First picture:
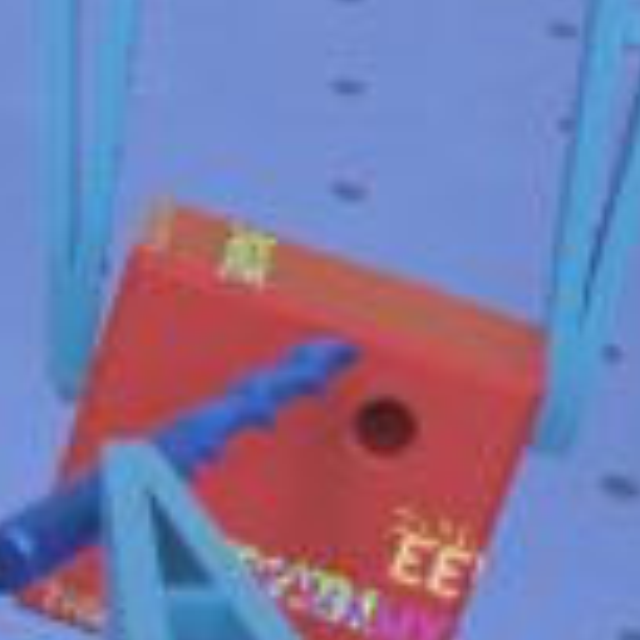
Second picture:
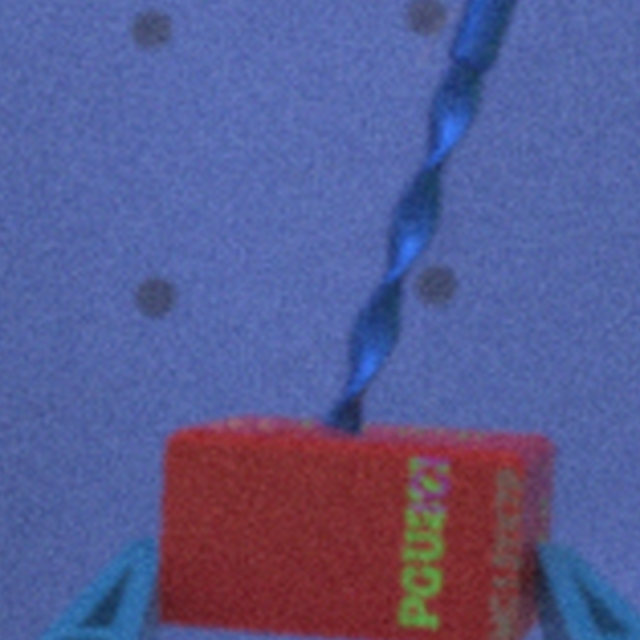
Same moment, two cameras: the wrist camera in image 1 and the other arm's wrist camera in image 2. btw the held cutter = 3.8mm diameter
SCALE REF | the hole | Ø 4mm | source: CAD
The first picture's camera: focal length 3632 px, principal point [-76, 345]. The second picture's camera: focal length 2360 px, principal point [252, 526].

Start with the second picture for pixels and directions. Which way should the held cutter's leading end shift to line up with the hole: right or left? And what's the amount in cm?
Left, 0.39 cm
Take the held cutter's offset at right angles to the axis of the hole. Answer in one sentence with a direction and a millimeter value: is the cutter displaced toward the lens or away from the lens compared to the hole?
It is displaced 4.8 mm toward the lens.
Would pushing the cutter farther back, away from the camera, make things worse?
No
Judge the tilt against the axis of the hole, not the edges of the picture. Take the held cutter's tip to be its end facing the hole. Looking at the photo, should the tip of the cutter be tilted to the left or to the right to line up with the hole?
To the right.
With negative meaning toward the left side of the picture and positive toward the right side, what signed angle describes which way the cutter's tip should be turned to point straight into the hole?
+16°
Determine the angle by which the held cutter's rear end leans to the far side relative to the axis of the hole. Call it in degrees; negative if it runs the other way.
-1
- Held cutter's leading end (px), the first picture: [335, 356]
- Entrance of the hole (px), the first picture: [383, 431]
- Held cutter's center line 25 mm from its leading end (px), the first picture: [202, 438]
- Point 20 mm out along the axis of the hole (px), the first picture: [371, 525]
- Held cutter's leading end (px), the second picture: [341, 430]
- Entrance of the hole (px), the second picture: [293, 431]
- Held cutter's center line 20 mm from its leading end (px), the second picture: [424, 192]
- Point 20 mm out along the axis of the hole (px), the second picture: [306, 187]
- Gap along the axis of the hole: 0.06 cm
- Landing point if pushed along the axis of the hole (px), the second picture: [340, 438]
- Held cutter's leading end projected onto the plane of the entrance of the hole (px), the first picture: [336, 353]
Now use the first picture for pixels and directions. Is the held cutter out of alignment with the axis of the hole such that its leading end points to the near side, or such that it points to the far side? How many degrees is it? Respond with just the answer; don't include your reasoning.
Far side, 1°
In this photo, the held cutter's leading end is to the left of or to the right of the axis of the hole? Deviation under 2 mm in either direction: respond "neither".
Left
